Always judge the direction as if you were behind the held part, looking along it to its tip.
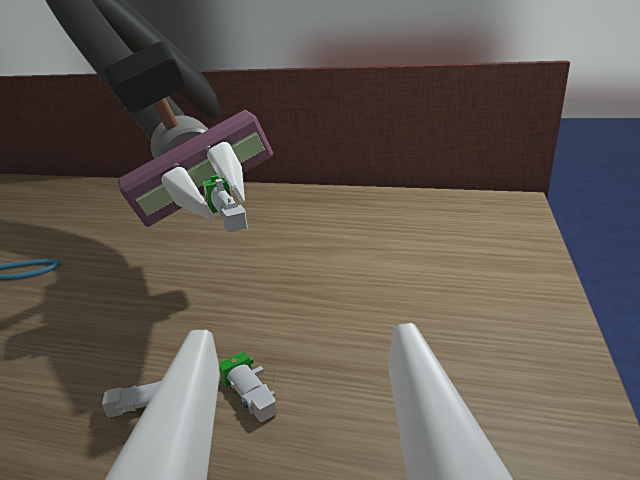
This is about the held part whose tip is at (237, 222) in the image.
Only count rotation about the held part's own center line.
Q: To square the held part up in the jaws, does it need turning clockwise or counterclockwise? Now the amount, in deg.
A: clockwise, 19°
